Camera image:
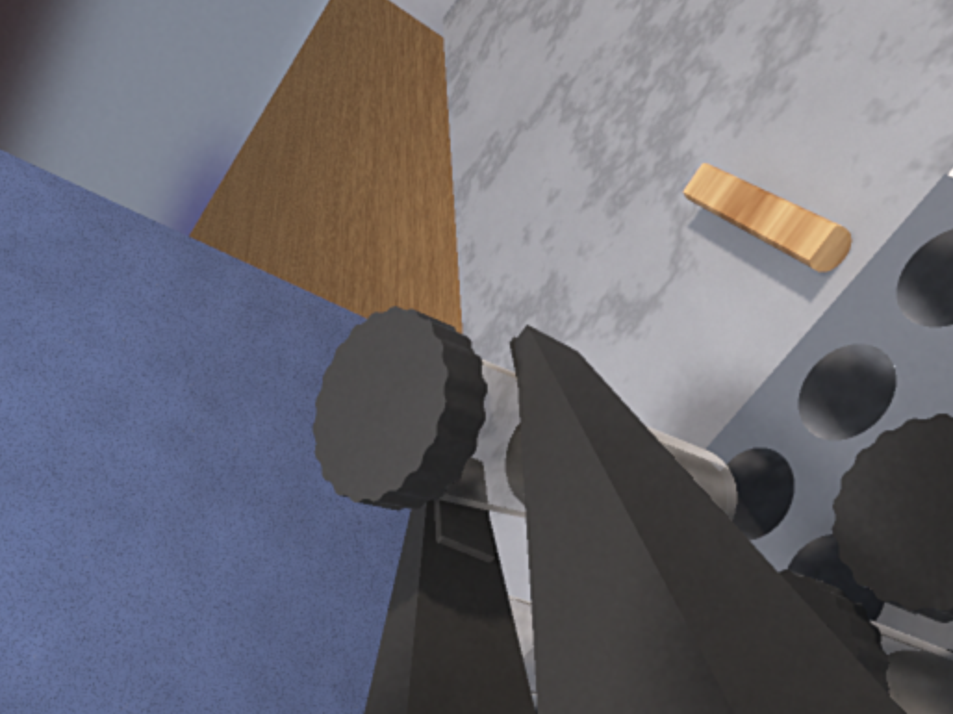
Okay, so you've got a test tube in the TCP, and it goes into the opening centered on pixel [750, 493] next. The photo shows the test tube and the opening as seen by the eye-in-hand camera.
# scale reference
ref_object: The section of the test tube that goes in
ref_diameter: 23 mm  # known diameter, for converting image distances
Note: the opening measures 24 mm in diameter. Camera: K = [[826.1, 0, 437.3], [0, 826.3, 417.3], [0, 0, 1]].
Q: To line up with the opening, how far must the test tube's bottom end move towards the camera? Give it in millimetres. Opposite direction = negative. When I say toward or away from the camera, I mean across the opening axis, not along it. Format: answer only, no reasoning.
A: -12.1

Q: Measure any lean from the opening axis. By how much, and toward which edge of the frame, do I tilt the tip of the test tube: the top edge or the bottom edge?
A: 3° toward the bottom edge

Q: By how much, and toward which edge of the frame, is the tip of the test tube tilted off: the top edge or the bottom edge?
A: 3° toward the top edge

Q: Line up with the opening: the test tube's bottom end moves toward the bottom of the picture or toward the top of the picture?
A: up

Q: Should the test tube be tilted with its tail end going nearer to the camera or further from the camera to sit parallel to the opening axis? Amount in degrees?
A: 15° further

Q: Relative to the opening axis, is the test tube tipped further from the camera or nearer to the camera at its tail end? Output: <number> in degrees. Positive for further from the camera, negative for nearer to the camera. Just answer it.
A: -15

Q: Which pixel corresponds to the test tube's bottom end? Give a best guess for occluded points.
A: [688, 500]

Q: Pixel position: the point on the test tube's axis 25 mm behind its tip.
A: [625, 480]

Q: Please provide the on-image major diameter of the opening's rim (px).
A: 97

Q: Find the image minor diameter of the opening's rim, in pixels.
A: 78

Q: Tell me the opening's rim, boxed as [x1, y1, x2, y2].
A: [711, 447, 794, 540]

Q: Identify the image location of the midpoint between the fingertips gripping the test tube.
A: [495, 404]

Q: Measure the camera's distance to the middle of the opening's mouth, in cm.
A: 21.9 cm

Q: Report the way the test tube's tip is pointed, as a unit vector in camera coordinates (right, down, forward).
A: [0.70, 0.22, 0.68]

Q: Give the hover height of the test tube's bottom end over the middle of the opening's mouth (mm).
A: 30.7

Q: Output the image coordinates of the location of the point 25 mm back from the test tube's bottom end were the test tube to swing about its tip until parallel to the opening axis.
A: [605, 464]

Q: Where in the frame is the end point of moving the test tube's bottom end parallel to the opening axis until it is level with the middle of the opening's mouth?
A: [775, 538]
